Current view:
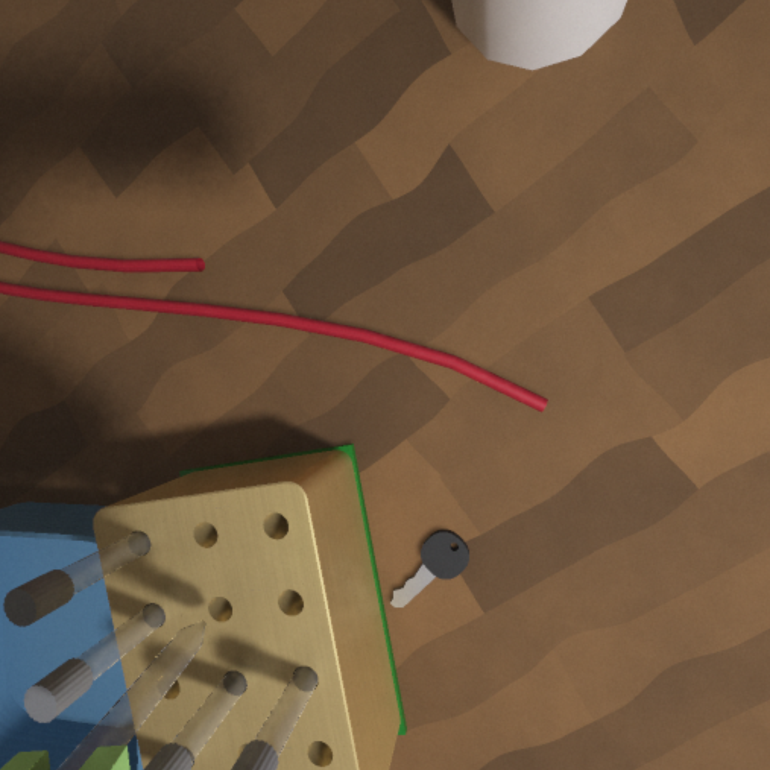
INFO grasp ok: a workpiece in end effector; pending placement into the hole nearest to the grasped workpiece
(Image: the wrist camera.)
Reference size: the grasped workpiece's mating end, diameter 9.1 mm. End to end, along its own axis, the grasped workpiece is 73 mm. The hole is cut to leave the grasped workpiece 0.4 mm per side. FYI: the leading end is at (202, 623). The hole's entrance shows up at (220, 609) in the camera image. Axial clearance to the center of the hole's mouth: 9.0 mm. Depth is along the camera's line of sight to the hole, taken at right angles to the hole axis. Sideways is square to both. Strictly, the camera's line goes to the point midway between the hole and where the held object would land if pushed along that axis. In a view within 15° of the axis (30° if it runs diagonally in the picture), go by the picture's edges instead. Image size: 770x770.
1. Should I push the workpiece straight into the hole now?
Not yet. Swing the workpiece's rear end 6° up in the image and 6° farther from the camera, pivoting on its leading end. Shift the workpiece 0.7 mm down in the image. Then push it straight in.
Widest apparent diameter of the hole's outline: 27 px
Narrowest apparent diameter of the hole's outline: 23 px
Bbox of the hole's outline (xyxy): [208, 596, 232, 622]
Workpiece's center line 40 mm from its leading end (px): (118, 727)
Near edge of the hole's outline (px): (228, 601)
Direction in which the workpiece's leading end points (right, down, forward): [-0.01, -0.06, 1.00]
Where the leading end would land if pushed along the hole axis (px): (219, 608)
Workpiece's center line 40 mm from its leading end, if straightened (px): (95, 724)
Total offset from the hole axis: 0.7 mm
